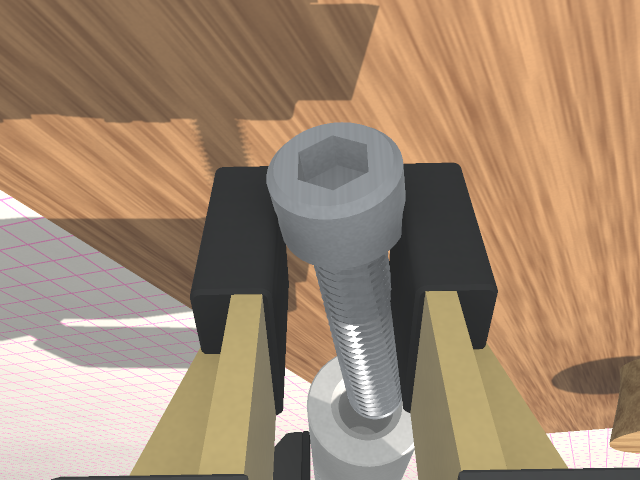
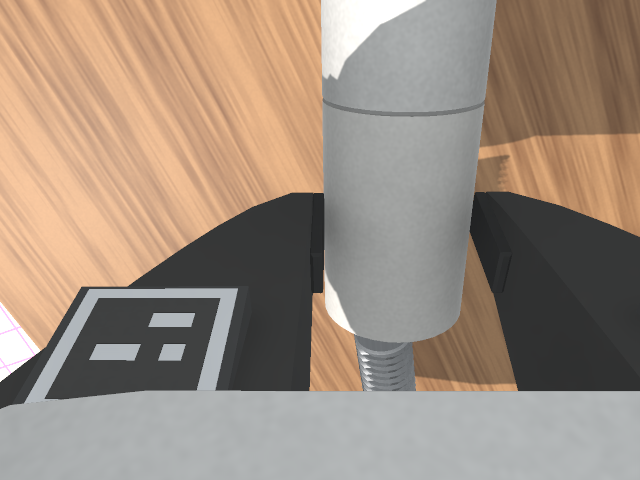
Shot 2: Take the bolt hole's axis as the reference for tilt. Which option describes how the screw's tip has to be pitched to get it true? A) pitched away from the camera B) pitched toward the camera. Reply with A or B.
A
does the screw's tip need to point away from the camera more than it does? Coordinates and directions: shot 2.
yes
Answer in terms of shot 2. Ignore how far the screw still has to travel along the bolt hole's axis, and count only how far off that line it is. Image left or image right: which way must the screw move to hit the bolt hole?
Image right
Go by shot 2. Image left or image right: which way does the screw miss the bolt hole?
Image left
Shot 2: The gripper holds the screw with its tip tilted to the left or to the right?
The tip is tilted to the left.
